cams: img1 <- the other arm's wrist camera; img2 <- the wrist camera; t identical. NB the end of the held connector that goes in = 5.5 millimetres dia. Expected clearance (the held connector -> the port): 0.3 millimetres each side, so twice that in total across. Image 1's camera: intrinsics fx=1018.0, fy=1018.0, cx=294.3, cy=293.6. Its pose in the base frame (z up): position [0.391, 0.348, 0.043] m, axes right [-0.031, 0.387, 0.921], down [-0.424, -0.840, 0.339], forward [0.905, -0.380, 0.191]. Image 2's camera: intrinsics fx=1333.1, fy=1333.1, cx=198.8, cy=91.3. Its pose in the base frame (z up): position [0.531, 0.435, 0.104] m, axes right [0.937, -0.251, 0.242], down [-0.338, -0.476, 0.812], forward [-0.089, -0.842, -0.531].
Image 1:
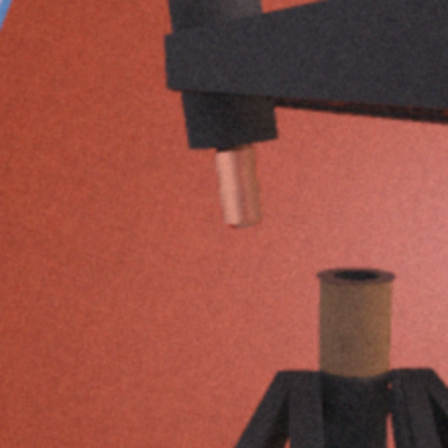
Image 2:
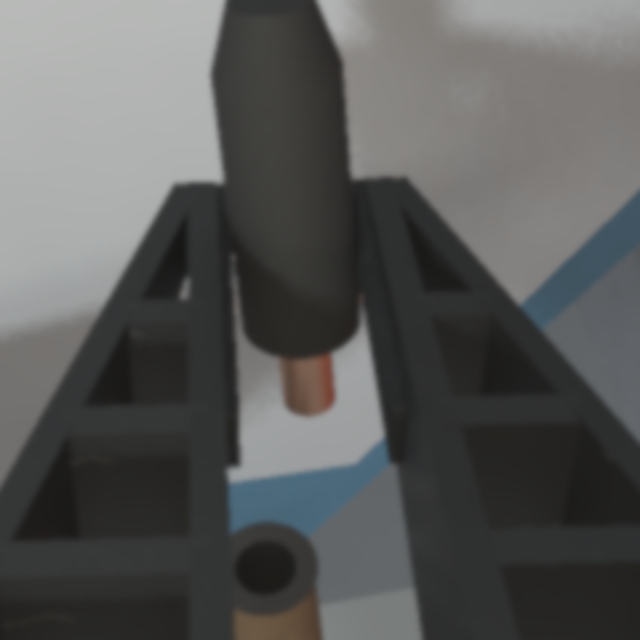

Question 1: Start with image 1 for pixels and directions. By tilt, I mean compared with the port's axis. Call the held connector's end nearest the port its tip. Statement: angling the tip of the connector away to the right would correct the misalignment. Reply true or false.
false

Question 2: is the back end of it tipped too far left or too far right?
left

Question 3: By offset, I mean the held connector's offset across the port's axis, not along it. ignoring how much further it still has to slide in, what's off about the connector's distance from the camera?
it's too far

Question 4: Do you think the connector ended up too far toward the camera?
No

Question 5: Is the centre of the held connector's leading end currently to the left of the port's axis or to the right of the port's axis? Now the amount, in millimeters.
14.6 mm left

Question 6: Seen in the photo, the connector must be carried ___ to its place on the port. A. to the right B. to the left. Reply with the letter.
A

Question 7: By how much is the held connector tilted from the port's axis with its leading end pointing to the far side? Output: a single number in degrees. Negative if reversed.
-1

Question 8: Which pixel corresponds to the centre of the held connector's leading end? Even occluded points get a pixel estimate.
[244, 226]

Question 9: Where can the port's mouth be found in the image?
[356, 276]

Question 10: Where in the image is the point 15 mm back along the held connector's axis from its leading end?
[229, 113]

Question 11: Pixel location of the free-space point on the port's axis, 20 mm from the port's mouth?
[359, 117]

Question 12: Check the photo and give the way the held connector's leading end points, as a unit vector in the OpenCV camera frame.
[0.12, 0.97, 0.21]

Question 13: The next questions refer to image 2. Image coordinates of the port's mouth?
[265, 567]

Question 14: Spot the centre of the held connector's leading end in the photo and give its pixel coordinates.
[309, 404]

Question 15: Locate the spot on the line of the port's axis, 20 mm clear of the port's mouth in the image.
[243, 433]

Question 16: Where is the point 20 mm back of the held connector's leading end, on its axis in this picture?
[294, 245]

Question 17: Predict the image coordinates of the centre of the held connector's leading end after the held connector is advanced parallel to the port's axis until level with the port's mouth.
[313, 436]

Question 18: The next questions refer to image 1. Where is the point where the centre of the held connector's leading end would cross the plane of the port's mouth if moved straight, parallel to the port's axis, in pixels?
[245, 263]

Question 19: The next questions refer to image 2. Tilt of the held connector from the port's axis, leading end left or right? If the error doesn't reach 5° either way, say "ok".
ok
